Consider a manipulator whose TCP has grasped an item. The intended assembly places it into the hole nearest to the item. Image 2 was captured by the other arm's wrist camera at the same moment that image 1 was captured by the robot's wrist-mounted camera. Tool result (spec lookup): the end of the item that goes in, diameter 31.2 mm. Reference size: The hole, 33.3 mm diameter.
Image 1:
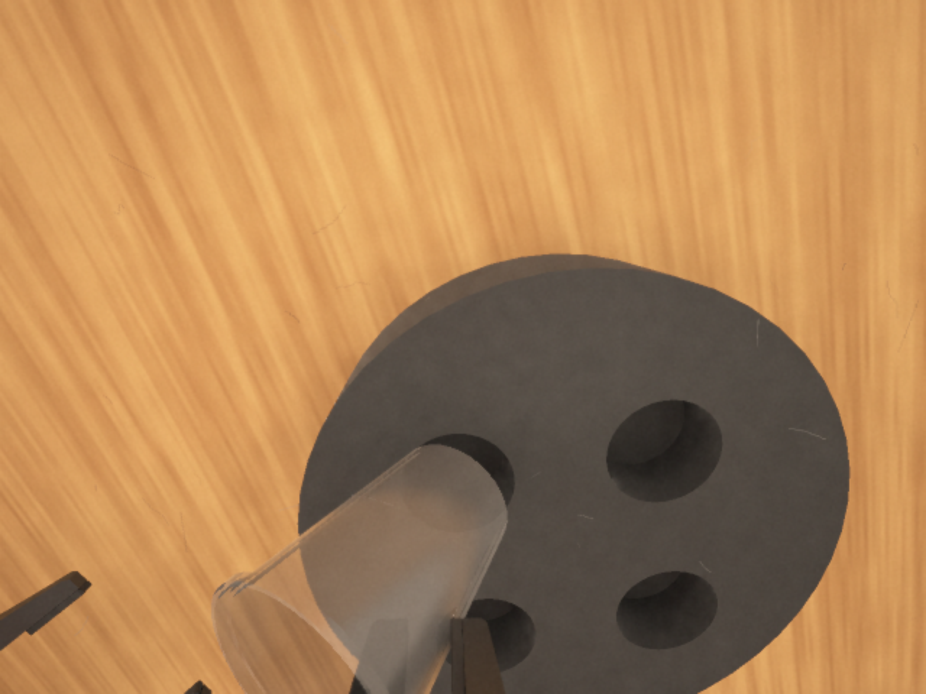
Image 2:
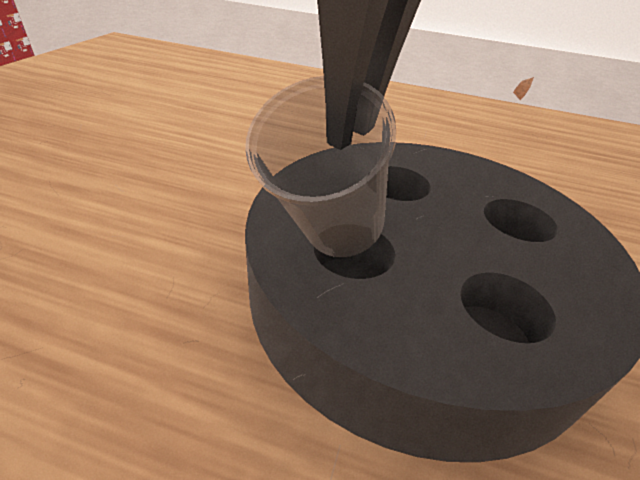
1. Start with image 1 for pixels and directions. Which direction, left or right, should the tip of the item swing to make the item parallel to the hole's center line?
left
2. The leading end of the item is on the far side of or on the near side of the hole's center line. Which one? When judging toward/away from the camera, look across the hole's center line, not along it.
near side
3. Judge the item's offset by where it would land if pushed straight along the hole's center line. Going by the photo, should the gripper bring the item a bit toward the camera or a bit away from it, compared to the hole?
A bit away from the camera, 5.6 mm.
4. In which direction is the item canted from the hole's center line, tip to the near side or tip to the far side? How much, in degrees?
near side, 2°
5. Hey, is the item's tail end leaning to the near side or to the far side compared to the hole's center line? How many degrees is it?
far side, 2°
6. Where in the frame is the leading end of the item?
x=450, y=499
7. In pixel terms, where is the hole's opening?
x=457, y=484
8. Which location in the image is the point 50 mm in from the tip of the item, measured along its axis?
x=301, y=681
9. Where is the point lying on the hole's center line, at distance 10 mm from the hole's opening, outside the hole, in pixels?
x=458, y=507
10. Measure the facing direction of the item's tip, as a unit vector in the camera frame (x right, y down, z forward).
[0.48, -0.31, 0.82]
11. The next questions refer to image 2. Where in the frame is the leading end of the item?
x=343, y=219
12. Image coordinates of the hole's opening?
x=354, y=249
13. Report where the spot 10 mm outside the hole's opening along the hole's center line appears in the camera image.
x=357, y=230
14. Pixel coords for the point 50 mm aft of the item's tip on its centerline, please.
x=319, y=137
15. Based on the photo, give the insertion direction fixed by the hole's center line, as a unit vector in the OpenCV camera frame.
[-0.07, 0.75, 0.66]
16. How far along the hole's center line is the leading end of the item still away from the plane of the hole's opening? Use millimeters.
14.0 mm
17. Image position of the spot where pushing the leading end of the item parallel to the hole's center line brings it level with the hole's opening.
x=339, y=246
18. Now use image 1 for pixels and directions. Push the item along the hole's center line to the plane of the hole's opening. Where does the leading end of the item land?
x=449, y=468
